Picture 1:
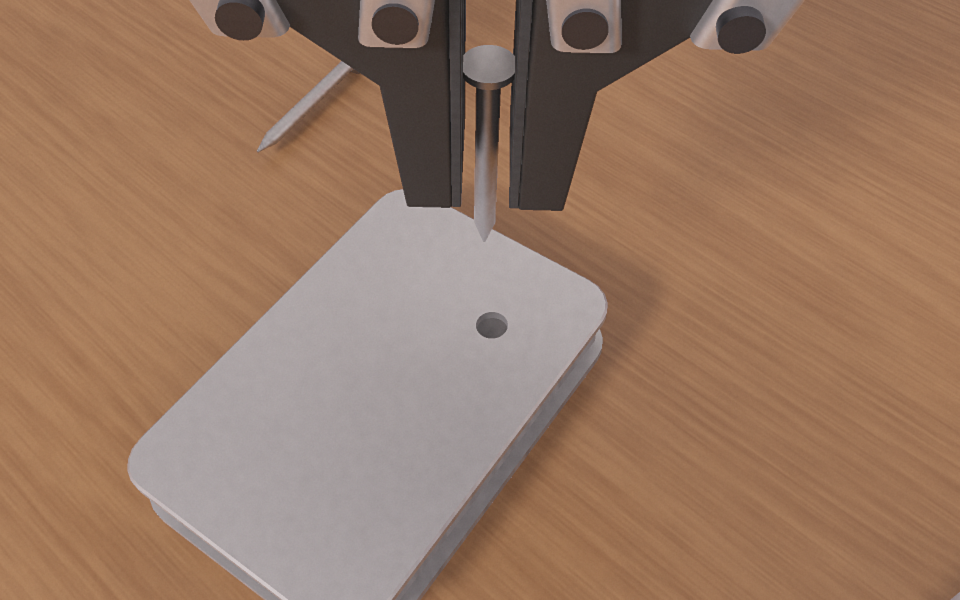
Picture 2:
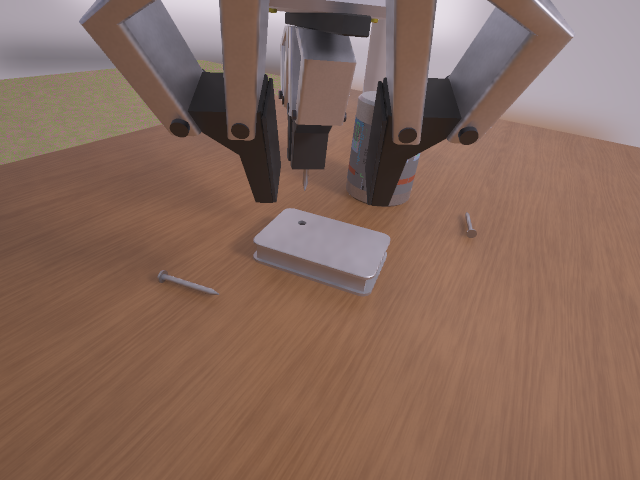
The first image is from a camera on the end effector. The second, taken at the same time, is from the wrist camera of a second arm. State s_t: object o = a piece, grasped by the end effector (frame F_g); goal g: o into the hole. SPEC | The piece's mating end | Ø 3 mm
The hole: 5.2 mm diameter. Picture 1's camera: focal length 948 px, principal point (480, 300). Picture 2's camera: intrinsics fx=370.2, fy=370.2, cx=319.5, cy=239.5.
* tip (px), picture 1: (484, 240)
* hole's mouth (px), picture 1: (491, 325)
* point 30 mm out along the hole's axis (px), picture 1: (487, 202)
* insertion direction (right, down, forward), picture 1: [0.03, 0.58, 0.82]
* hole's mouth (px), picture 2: (302, 222)
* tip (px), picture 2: (304, 190)
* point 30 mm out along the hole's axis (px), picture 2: (305, 176)
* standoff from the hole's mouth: 21.6 mm
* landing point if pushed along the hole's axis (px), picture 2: (302, 223)
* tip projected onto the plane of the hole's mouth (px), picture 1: (487, 325)
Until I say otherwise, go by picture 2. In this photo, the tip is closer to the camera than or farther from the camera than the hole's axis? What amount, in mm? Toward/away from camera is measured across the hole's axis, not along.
0.7 mm closer
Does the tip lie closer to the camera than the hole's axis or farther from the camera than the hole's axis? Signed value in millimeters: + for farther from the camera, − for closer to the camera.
-0.7
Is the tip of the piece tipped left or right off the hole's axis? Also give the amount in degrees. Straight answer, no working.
1 degree right
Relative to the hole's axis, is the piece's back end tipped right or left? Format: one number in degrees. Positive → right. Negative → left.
-1
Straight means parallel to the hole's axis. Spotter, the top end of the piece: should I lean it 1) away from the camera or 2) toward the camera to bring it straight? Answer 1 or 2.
2
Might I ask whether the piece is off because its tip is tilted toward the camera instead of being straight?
Yes
